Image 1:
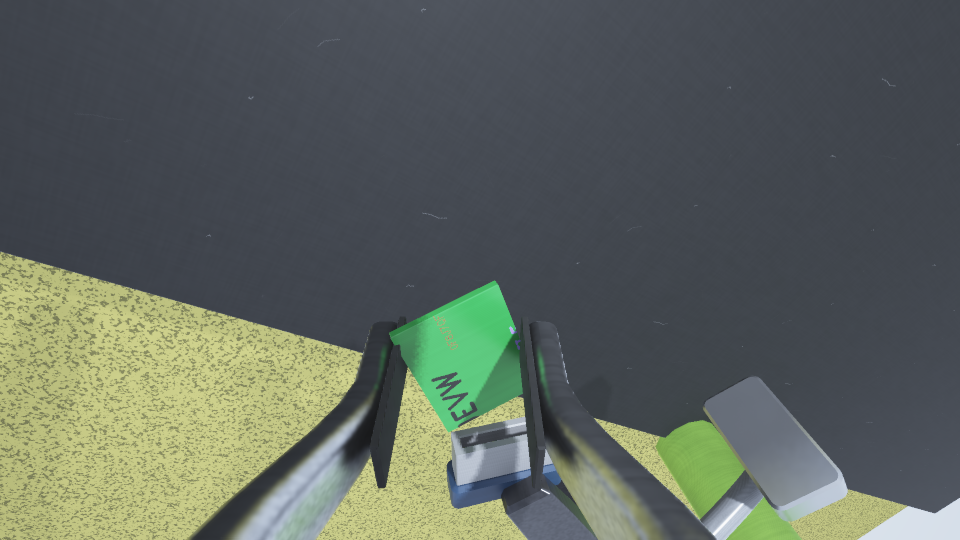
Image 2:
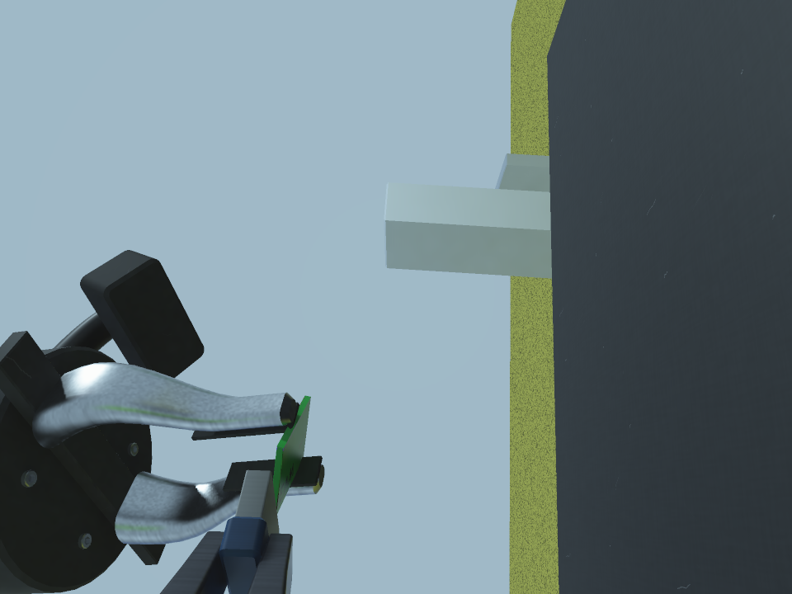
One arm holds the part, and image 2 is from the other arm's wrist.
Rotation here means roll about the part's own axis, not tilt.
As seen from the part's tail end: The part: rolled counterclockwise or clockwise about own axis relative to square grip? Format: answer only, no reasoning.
counterclockwise
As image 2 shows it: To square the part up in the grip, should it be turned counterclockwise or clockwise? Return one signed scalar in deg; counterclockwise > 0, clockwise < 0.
19
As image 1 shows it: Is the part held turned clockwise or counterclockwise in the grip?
counterclockwise
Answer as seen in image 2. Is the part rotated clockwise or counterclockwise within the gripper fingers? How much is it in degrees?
clockwise, 19 degrees
